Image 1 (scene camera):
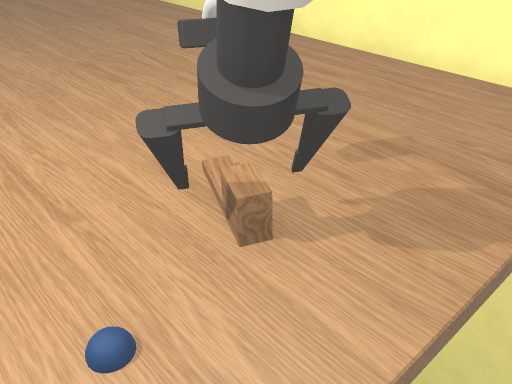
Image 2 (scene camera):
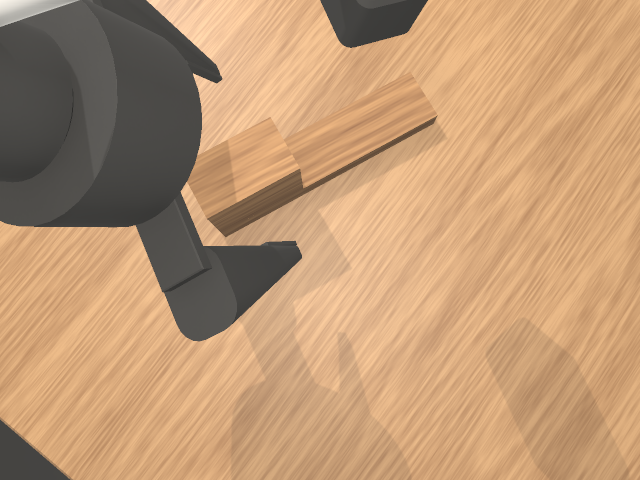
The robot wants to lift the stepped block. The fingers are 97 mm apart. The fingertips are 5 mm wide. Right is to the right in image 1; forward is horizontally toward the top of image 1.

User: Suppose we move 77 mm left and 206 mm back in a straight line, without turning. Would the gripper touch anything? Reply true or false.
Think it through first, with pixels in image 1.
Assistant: Path of the gripper's tip: (241, 178) to (94, 376)
Height above the table: 49 mm to 49 mm
Nothing is in the way.
Answer: false
